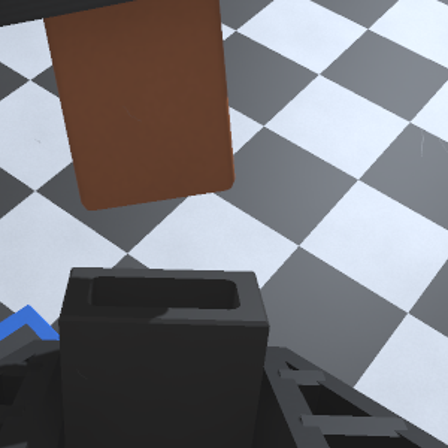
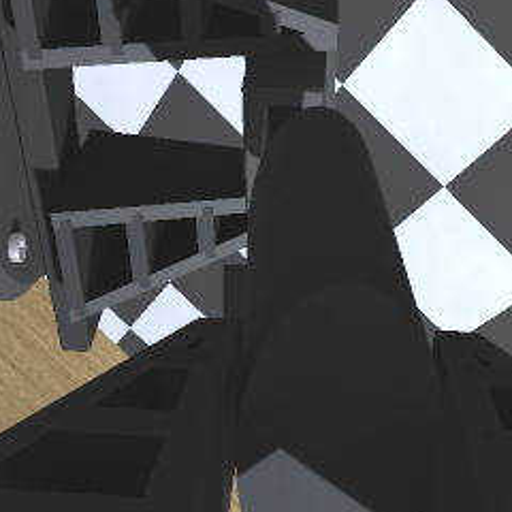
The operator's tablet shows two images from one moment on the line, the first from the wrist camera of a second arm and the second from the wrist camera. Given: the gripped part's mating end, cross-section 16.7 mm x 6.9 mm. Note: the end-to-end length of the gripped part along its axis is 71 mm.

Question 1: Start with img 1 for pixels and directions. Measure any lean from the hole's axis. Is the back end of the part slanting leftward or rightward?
It slants leftward.
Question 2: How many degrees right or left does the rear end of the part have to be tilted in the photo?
11° right.
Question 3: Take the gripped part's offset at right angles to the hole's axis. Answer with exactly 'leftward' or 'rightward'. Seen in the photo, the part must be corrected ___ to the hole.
rightward
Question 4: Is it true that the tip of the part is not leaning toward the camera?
No
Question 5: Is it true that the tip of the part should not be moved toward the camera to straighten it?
Yes
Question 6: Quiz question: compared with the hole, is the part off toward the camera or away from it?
Away from it
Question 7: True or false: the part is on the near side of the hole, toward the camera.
False
